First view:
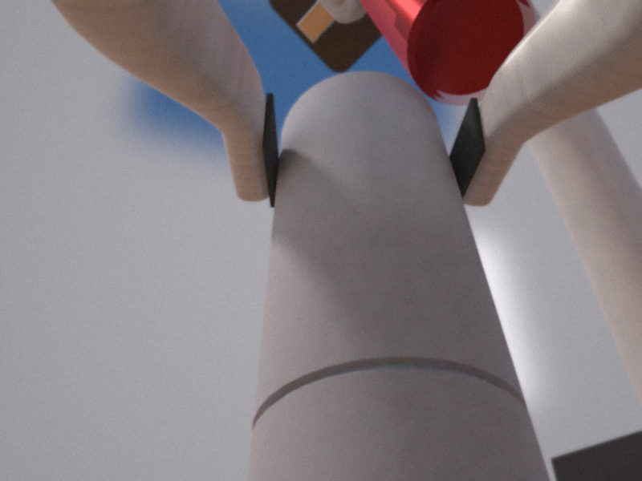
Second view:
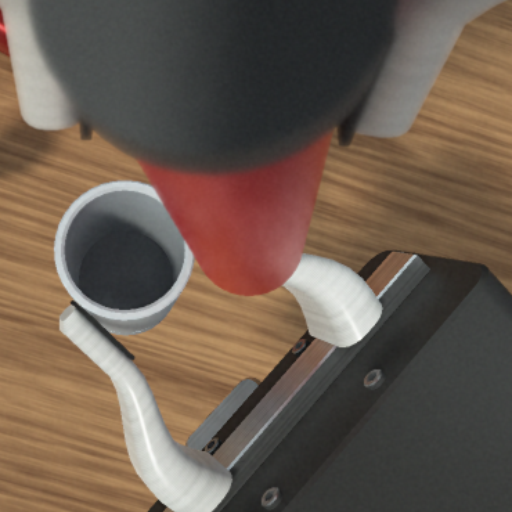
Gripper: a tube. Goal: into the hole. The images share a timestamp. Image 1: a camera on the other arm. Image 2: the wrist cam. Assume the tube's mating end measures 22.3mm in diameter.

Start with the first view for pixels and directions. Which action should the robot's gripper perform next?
Swing the tube's back end 7.4° right and 4.3° towards the camera, pivoting on its tip. Shift the tube 23 mm left and 11 mm away from the camera. Then push it straight in.
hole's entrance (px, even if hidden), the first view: [359, 144]
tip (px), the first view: [472, 45]
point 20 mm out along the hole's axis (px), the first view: [354, 93]
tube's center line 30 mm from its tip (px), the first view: [427, 4]
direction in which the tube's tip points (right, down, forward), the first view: [0.10, 0.59, -0.80]
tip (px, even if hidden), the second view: [248, 242]
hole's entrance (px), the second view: [124, 249]
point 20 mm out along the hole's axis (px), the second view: [124, 234]
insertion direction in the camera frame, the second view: [0.01, 0.17, 0.99]
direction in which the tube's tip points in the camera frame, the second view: [0.16, 0.17, 0.97]
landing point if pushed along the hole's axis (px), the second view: [247, 244]
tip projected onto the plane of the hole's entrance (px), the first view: [476, 52]
